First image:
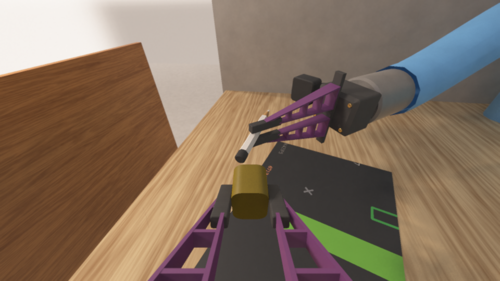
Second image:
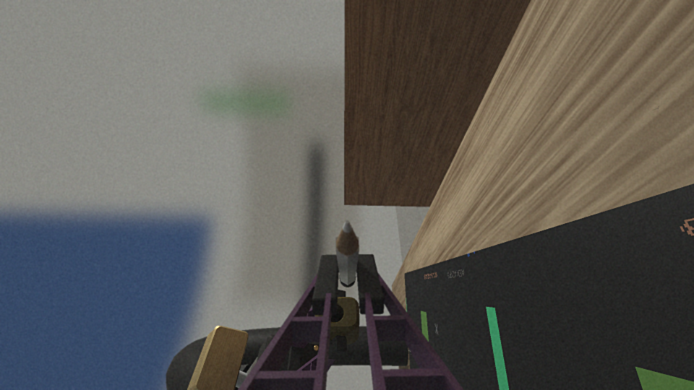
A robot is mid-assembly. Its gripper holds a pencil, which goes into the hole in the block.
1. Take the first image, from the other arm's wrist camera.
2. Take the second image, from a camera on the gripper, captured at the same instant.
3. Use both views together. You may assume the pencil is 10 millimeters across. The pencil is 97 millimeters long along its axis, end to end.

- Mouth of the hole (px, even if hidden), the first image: (250, 174)
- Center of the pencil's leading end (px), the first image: (239, 159)
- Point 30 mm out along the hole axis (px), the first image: (250, 148)
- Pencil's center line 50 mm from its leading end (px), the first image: (257, 129)
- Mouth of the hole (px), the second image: (334, 312)
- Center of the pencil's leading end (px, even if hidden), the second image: (347, 279)
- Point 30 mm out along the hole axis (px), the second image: (332, 290)
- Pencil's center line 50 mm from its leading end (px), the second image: (347, 260)
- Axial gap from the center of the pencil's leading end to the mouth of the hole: 2.53 cm
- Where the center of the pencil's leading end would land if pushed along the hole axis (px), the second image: (347, 298)
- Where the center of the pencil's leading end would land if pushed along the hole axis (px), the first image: (237, 182)
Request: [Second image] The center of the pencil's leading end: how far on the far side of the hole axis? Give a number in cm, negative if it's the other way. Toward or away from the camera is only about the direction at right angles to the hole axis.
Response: 0.93
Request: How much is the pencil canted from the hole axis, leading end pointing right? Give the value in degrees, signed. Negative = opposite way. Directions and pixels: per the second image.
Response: 1
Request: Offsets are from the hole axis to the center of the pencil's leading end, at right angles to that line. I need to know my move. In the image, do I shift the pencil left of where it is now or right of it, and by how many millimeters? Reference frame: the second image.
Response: Left of it, 9.5 mm
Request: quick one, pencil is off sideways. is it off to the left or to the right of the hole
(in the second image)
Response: to the right
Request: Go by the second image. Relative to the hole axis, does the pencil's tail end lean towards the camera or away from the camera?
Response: Towards
